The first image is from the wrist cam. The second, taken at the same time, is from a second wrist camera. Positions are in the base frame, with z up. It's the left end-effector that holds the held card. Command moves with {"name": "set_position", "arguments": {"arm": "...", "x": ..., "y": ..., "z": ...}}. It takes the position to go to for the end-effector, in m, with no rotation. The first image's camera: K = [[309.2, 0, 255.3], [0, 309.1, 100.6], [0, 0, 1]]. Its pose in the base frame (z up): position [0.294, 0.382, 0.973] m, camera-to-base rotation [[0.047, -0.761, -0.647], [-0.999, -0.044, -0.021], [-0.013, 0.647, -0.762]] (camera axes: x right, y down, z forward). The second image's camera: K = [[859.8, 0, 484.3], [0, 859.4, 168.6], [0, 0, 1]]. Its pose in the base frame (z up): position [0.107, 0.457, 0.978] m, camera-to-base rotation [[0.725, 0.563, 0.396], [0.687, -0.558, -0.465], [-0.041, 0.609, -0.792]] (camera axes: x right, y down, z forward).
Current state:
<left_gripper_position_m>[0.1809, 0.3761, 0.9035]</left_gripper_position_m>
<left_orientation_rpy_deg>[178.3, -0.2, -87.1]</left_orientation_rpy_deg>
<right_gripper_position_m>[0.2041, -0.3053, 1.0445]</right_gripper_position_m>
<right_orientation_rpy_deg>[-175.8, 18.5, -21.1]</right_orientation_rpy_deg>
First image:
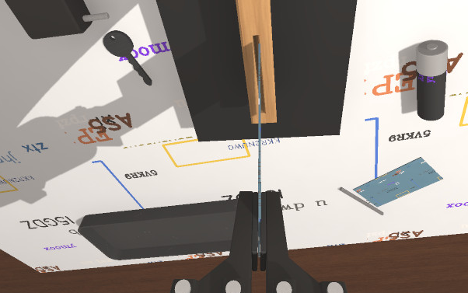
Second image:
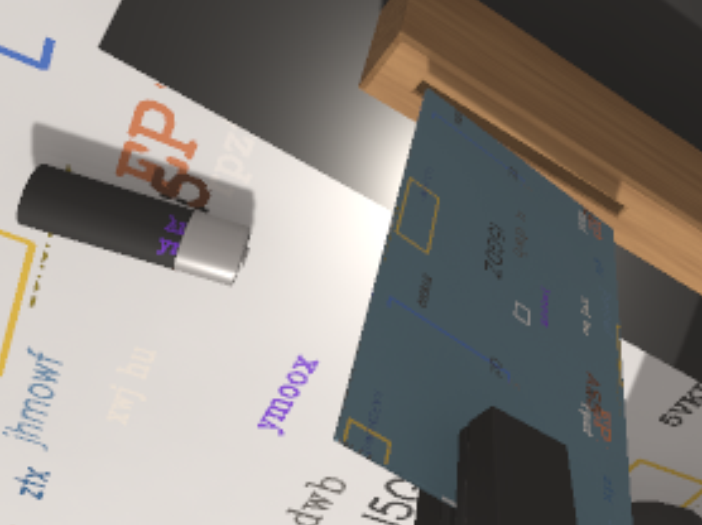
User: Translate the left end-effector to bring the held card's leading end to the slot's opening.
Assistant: {"name": "set_position", "arguments": {"arm": "left", "x": 0.1811, "y": 0.3761, "z": 0.8994}}
